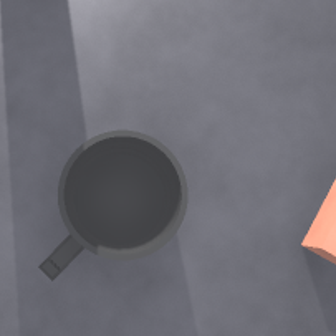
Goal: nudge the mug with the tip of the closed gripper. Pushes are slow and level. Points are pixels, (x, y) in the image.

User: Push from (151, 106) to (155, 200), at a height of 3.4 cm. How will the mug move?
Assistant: It slides, and turns clockwise by about 45° (seen from above).
